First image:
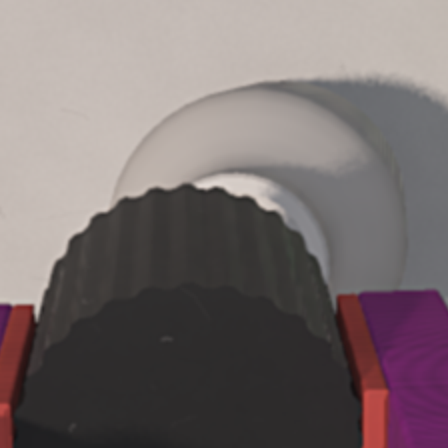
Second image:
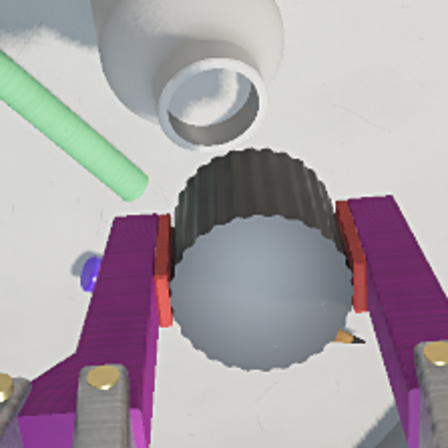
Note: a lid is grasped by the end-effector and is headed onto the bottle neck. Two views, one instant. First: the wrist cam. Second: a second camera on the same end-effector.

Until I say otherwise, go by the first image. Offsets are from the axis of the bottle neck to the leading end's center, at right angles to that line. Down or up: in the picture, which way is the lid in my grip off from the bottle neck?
up
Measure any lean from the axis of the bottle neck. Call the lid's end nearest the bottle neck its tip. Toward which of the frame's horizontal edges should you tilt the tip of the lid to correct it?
Toward the bottom edge
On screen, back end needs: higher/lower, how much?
Higher, 13°
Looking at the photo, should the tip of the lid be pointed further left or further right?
It should be pointed further right.
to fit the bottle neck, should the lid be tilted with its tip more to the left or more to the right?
right
